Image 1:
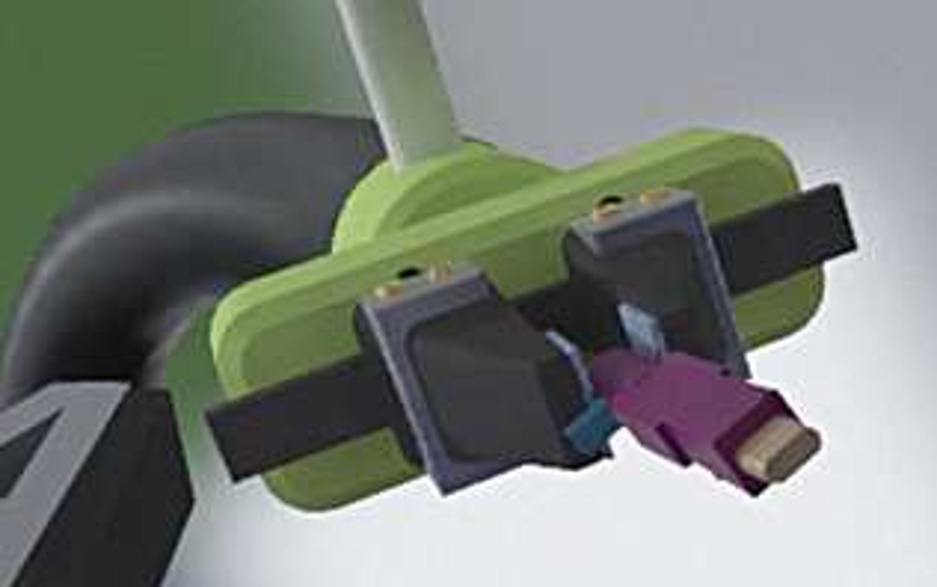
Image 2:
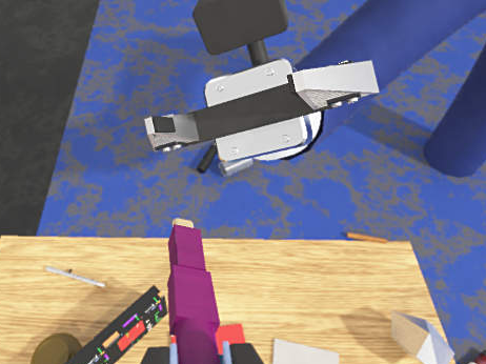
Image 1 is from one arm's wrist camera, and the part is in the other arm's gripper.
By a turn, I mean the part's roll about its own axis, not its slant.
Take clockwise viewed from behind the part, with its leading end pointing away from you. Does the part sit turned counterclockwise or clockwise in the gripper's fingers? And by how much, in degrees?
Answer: Clockwise, 19.0°

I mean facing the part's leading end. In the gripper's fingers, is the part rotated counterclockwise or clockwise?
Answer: Counterclockwise

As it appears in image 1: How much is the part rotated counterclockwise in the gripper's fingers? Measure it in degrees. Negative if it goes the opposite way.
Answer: +19.0

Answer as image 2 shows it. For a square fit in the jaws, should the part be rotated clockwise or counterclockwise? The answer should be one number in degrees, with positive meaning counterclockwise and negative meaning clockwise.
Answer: +19.0
